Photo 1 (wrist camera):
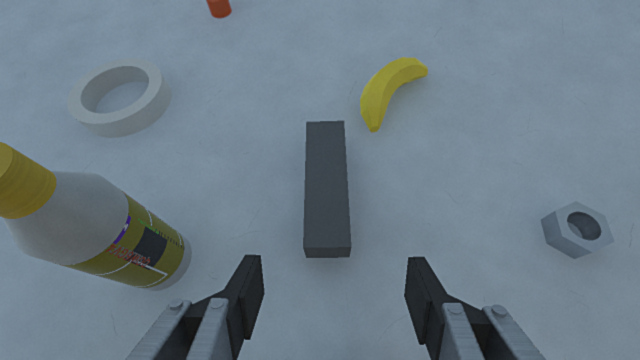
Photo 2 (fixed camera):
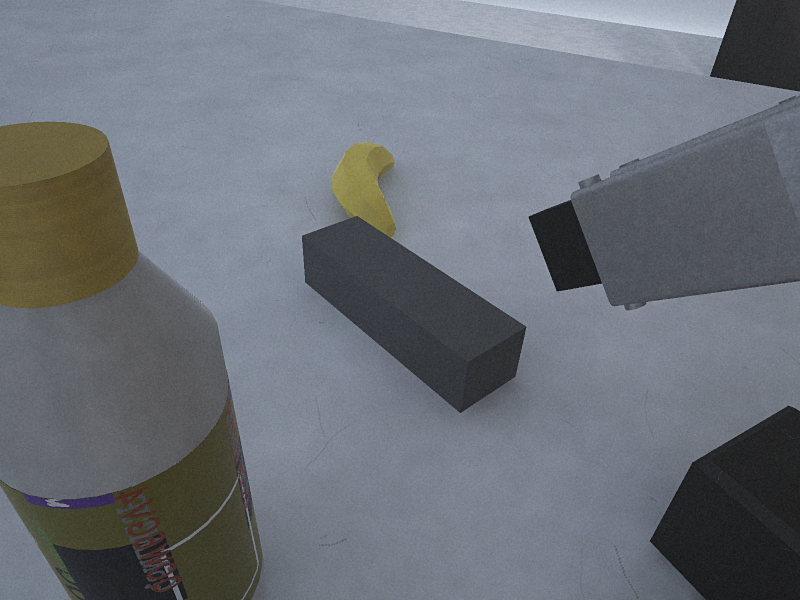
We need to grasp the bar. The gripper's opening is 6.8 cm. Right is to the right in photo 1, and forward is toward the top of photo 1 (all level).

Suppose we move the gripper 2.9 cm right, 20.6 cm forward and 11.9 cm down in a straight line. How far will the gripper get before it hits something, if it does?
About 14.1 cm
